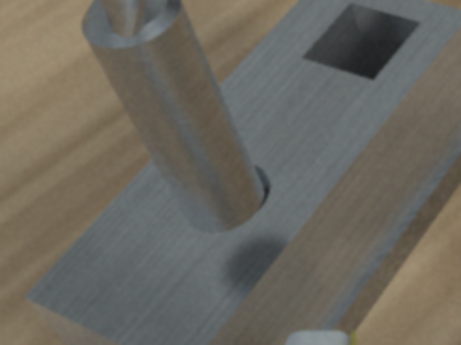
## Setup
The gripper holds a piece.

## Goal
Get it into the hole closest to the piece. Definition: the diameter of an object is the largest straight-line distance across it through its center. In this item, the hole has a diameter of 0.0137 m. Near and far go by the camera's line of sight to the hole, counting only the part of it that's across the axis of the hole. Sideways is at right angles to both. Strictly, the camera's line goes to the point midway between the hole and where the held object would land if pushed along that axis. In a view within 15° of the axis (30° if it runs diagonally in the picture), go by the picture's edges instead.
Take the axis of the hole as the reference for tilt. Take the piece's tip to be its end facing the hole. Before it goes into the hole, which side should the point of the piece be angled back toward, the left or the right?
It should be angled back toward the right.

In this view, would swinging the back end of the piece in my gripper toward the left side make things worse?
No

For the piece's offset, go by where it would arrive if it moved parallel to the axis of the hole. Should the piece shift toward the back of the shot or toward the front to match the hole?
Toward the back

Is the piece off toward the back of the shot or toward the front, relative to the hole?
Toward the front
